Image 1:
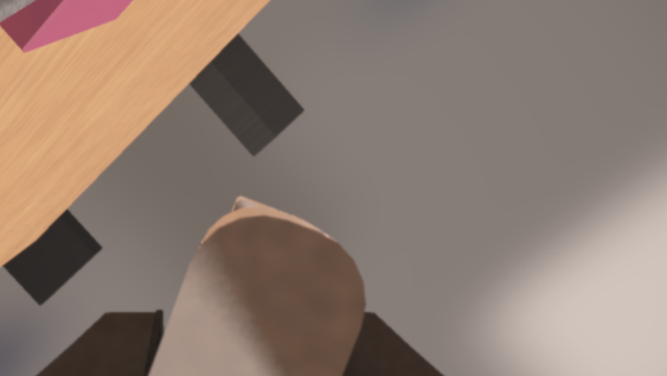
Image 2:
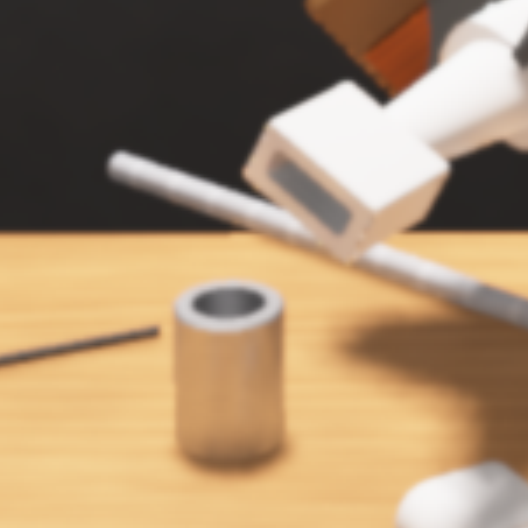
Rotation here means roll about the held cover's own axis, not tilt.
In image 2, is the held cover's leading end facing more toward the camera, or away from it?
toward
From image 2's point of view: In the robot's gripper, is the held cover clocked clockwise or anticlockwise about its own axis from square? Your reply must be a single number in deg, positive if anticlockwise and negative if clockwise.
20
